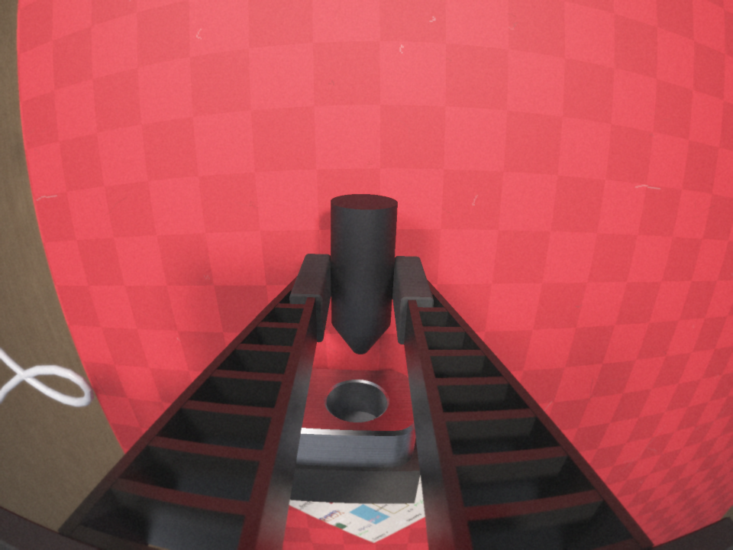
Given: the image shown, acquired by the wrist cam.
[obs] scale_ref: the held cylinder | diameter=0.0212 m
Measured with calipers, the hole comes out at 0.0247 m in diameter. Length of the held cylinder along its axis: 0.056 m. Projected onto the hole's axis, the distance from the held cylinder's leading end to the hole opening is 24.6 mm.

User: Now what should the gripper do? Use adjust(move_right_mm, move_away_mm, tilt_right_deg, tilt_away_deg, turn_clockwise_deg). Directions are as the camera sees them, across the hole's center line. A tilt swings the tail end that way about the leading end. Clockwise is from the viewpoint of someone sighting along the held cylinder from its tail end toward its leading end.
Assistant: adjust(-1.1, -0.3, 0, 0, 0)
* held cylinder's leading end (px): (360, 350)
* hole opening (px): (356, 399)
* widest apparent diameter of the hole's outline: 61 px
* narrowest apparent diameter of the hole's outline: 40 px
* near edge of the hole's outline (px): (356, 420)
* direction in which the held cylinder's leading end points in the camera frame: [-0.03, 0.91, 0.41]
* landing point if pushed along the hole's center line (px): (359, 399)
